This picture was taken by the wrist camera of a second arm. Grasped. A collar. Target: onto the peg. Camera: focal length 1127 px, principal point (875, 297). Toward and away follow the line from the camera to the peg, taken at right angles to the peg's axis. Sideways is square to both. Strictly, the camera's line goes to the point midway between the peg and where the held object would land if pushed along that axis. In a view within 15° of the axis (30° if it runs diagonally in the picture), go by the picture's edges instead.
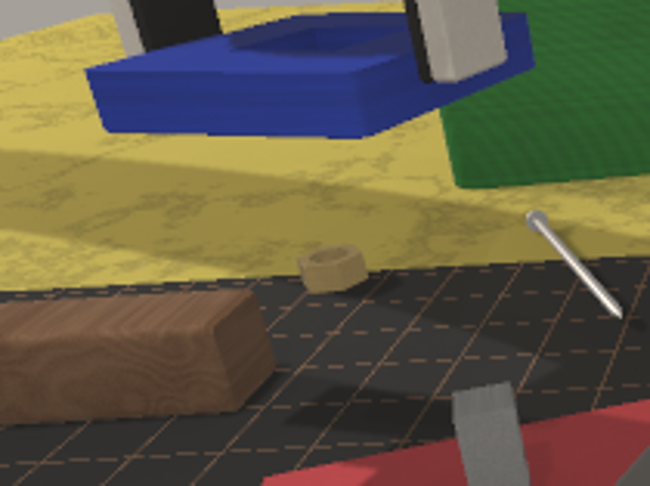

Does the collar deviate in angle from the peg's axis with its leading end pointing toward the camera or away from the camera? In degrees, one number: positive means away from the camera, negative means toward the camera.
-1

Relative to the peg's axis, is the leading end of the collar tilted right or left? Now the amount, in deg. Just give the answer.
0°

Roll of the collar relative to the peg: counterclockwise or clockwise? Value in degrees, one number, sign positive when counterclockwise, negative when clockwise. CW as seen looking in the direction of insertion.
-34

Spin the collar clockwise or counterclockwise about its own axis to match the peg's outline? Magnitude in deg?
34° counterclockwise
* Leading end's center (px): (336, 96)
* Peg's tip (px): (482, 399)
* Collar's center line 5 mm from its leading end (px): (327, 57)
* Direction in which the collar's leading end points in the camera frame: [0.05, 0.91, 0.40]
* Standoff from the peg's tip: 46 mm
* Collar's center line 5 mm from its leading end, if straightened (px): (327, 57)
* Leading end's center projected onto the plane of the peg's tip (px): (415, 412)
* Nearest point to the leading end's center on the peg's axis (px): (414, 88)
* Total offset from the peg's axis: 9 mm
